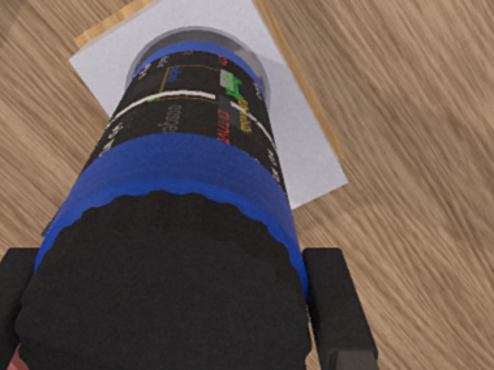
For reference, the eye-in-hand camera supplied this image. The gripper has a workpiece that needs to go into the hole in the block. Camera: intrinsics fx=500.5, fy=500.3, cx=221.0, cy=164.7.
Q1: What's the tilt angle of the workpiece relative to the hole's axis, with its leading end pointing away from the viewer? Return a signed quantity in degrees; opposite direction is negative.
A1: +0.3
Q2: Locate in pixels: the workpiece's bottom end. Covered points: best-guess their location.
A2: (196, 108)
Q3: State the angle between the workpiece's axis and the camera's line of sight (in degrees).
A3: 20.1
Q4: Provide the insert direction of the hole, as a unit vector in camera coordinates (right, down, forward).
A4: [0.01, -0.45, 0.89]
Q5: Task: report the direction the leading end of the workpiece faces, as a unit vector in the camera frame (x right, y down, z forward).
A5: [0.00, -0.44, 0.90]
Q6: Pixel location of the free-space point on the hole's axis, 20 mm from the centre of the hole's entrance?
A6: (194, 116)
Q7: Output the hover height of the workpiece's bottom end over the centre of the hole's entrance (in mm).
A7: 10.5
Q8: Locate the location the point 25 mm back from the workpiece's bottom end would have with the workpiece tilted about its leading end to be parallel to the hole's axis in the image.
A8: (192, 132)
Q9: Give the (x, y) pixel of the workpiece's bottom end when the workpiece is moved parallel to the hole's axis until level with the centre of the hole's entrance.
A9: (197, 100)
